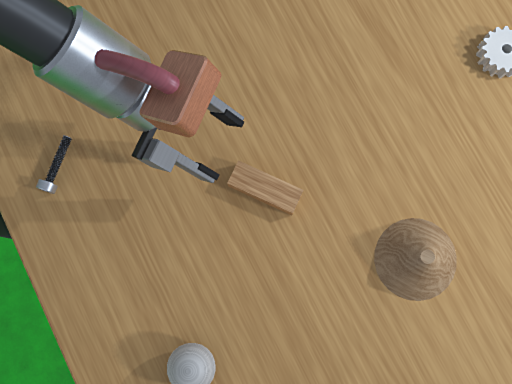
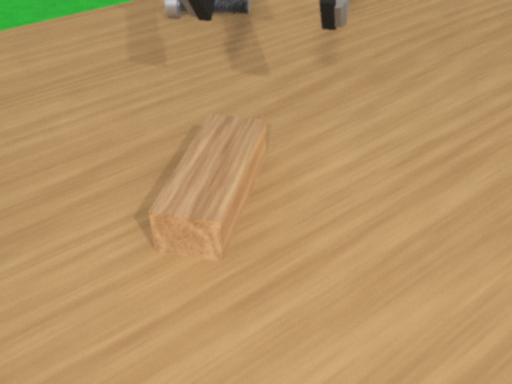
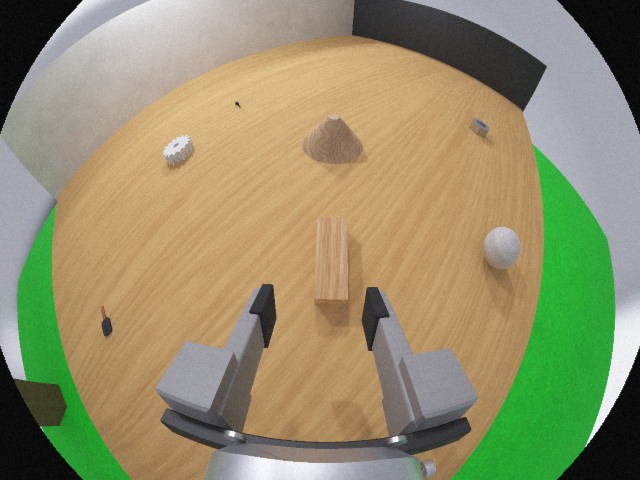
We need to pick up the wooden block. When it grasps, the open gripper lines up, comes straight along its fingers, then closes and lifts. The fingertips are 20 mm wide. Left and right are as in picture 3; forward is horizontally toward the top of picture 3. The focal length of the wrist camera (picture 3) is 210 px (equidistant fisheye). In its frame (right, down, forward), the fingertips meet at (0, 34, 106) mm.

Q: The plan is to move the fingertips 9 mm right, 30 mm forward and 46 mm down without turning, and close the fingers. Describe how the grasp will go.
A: It's held firmly, and lifts cleanly.

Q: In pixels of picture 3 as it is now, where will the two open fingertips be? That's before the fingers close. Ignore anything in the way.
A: (301, 274) and (361, 275)

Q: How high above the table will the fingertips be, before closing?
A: 14 mm
